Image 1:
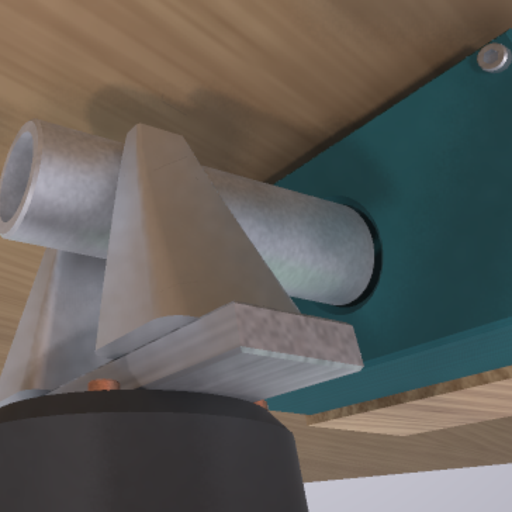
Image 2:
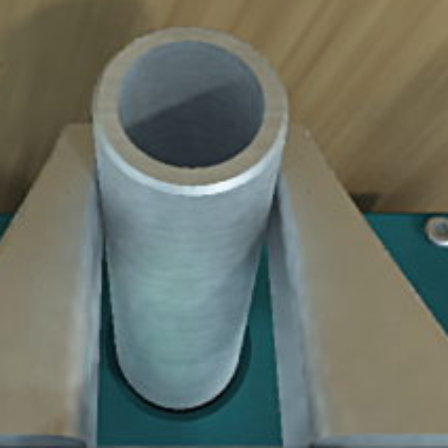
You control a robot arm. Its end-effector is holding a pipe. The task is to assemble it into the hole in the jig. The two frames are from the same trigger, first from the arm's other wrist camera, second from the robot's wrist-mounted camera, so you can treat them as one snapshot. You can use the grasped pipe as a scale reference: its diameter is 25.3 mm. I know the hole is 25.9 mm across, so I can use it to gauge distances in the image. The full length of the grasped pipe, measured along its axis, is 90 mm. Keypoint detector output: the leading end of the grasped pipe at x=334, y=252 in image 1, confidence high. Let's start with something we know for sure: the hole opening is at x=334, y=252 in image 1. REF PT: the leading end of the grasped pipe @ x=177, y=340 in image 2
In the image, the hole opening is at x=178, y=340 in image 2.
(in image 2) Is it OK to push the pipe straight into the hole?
Yes. It's lined up and straight, so guide it straight in.

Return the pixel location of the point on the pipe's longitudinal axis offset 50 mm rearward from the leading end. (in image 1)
x=173, y=214

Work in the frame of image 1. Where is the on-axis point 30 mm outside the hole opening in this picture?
x=244, y=230

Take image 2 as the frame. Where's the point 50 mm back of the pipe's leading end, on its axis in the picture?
x=183, y=234

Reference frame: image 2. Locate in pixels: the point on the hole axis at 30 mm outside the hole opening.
x=182, y=283

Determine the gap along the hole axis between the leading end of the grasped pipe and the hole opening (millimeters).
0 mm

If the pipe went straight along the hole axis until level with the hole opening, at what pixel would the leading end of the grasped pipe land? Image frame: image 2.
x=177, y=341

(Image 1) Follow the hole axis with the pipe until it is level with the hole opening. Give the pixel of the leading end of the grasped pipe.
x=334, y=252
